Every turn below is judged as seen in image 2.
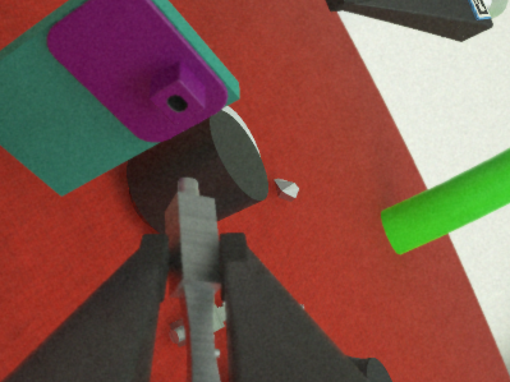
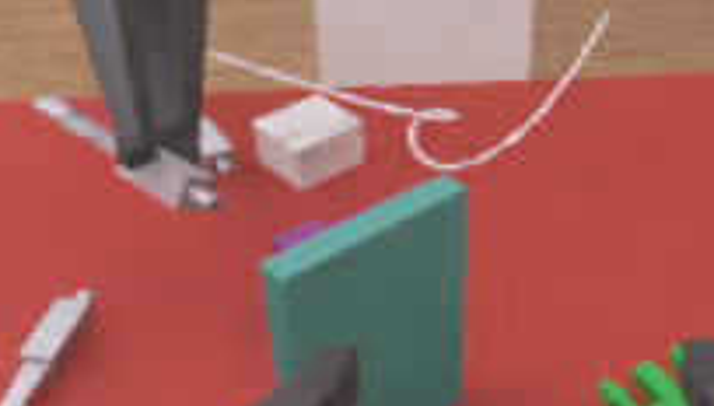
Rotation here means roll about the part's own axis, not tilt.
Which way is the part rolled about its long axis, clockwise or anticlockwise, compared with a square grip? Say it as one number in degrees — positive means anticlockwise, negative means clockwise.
24
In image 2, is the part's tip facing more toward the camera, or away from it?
Toward
